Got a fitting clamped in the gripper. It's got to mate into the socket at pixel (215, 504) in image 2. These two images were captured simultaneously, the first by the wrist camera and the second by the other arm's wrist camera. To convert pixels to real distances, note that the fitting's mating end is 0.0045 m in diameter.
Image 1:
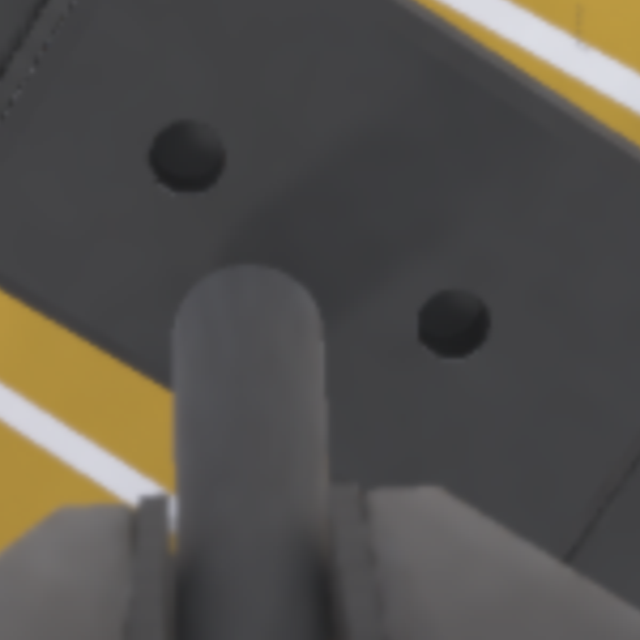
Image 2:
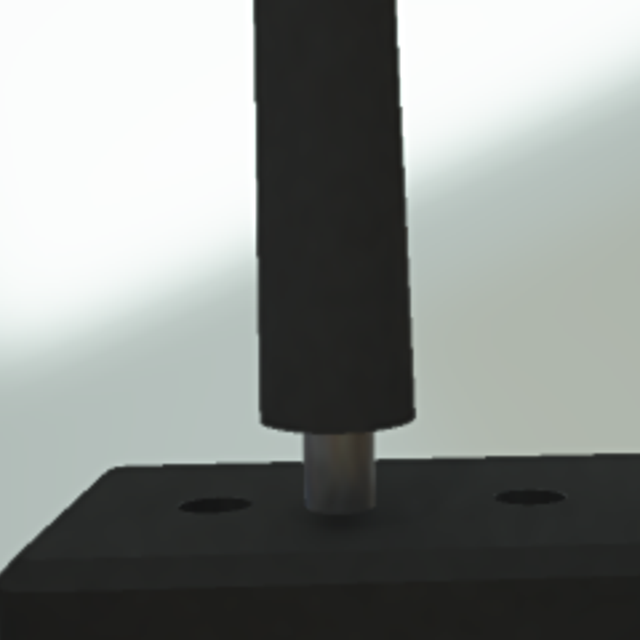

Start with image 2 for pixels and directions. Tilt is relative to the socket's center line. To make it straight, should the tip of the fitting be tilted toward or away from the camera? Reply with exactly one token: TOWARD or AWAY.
TOWARD

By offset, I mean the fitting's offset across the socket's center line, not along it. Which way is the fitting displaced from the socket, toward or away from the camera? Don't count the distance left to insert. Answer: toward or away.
toward

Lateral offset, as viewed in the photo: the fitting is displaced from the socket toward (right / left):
Right

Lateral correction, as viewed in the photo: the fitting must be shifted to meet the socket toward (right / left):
Left
